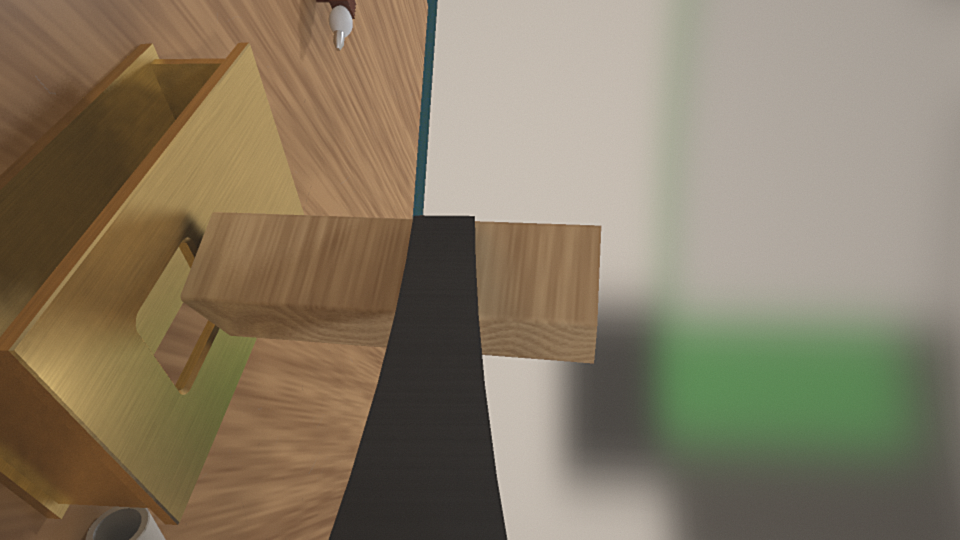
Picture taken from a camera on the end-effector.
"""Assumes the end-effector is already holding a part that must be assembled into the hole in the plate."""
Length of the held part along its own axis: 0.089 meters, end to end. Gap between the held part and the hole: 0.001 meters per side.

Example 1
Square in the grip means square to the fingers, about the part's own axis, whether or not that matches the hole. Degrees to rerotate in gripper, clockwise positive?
+24.3°
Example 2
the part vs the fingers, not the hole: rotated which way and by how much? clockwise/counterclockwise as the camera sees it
counterclockwise, 24.3°
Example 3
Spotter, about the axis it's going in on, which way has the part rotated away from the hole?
Counterclockwise
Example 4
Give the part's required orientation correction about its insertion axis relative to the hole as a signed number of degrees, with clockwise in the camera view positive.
18.0°
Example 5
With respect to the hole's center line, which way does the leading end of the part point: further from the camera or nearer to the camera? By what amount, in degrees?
6.2 degrees further
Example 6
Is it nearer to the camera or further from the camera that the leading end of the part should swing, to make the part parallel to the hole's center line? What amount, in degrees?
6.2 degrees nearer
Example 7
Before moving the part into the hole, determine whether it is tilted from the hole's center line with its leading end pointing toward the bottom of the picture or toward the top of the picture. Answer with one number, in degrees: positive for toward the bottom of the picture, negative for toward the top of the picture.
-2.1
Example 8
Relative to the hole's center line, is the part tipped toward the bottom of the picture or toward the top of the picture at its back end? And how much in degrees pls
2.1 degrees down
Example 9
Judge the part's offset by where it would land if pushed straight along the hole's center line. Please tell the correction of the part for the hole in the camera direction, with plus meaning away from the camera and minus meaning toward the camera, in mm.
-9 mm
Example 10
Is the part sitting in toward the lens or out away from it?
out
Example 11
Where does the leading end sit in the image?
(223, 275)
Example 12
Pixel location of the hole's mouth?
(186, 315)
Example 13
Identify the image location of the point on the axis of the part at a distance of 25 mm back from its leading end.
(319, 281)
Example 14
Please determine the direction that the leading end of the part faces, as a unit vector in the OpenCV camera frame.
[-0.98, -0.05, 0.18]
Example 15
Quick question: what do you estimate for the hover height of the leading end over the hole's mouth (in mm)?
3
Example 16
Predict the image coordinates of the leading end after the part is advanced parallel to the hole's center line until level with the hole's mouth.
(210, 275)
